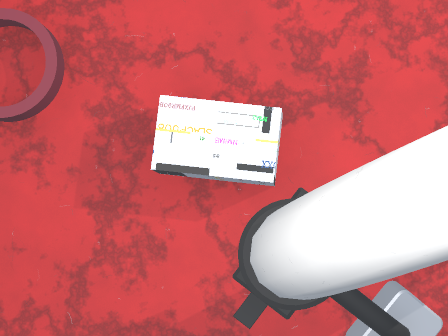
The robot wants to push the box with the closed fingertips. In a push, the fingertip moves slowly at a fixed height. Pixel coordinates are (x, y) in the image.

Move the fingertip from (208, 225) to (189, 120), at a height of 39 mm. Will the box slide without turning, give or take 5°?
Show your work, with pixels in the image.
In the image, it goes mostly up.
The center of mass is at (218, 141).
The push's line passes left of the center of mass.
Pushing up, left of the center of mass, turns it clockwise.
Answer: No.
